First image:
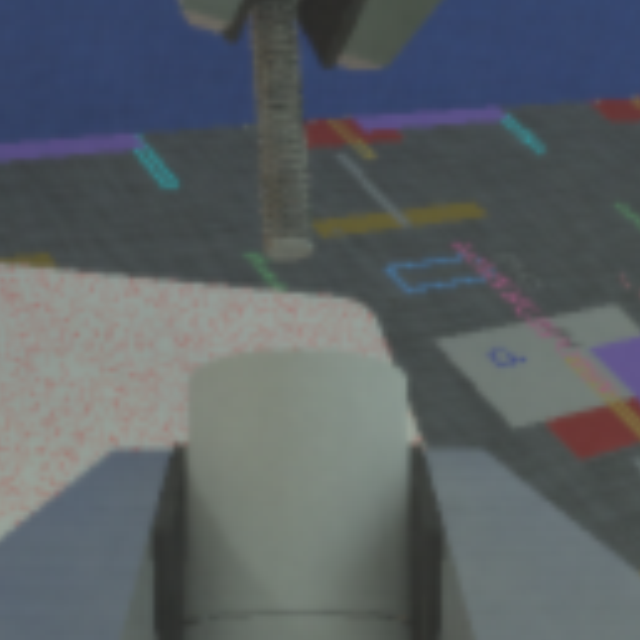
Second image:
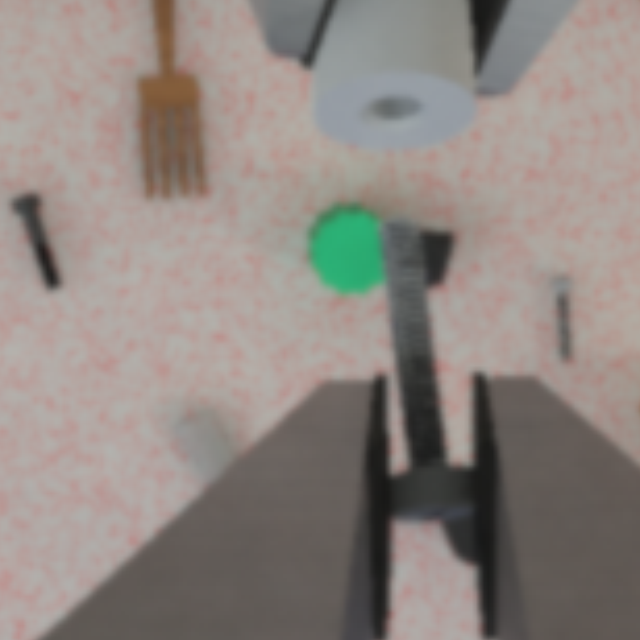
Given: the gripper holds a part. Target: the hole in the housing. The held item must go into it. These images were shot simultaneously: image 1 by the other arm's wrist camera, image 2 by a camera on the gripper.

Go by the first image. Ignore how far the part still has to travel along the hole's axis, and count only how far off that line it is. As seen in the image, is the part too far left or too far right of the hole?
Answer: Too far left

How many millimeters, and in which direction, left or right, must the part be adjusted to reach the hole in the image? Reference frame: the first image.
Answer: 1 mm, right

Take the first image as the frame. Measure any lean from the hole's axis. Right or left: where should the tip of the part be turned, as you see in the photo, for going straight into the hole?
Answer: left

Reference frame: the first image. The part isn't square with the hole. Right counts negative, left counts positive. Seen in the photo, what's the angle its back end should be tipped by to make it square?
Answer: -4°

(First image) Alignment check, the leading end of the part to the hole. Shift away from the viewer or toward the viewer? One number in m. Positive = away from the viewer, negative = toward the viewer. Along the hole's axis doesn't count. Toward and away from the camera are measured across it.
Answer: -0.002

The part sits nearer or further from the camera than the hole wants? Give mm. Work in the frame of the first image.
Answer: Further, 2 mm.

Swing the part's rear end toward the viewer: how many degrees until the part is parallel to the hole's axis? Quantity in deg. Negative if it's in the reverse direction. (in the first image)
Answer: -2
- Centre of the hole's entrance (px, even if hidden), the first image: [297, 382]
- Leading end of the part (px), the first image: [289, 252]
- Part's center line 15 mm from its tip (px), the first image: [277, 80]
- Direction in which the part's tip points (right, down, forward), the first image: [0.07, 0.92, -0.38]
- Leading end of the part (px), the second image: [398, 224]
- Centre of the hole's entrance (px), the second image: [394, 113]
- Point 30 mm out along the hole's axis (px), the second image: [408, 412]
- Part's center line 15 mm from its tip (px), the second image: [417, 375]
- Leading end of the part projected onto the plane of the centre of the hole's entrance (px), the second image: [393, 122]
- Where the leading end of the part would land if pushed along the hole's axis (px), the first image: [289, 389]
